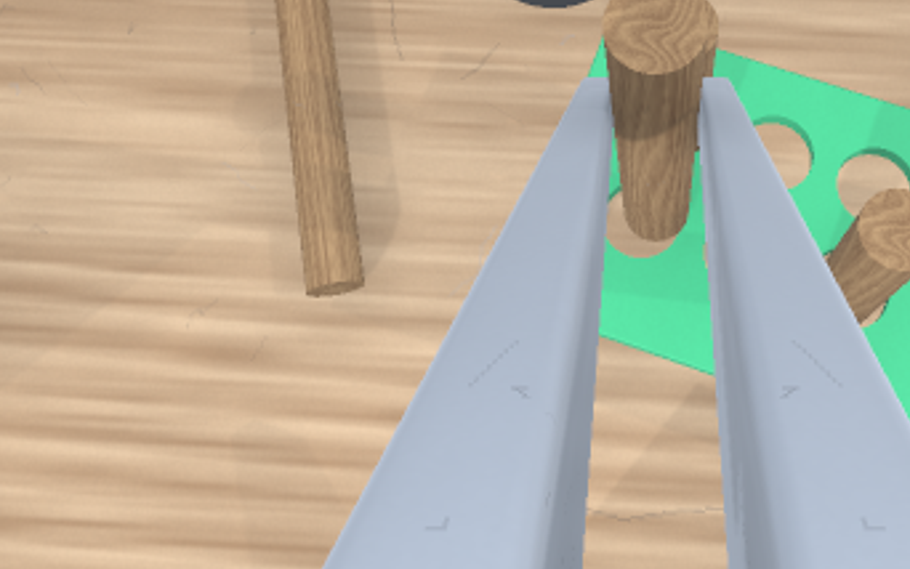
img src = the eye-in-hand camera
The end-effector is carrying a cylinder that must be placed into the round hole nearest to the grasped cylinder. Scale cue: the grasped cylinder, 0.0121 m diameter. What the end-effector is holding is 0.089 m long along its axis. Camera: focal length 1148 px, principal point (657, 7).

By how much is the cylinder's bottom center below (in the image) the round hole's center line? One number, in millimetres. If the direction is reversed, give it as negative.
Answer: -1.2
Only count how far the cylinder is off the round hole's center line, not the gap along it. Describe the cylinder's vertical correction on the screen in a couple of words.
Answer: Move it down
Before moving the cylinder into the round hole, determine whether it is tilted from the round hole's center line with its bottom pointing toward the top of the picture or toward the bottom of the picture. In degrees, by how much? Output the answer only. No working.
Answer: 0 degrees
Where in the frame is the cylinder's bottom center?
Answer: (656, 209)
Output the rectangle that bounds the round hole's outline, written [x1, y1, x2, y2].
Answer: [601, 178, 681, 257]
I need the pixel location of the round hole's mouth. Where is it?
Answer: (641, 217)
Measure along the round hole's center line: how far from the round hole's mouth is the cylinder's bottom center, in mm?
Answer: Hard to tell from nearly end-on: roughly 0 to 20 mm. A look from the side would settle it.
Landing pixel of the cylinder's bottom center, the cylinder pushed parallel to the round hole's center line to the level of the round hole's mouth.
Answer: (656, 211)
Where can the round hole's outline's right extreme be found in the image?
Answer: (681, 217)
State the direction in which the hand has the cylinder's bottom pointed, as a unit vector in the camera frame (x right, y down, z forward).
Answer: [0.00, 0.40, 0.92]
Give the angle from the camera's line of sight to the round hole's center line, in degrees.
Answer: 13 degrees
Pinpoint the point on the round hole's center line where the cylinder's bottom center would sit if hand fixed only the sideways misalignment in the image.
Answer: (641, 215)
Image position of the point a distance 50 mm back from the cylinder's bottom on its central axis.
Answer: (655, 127)
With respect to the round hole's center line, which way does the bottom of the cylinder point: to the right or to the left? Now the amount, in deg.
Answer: 0 degrees
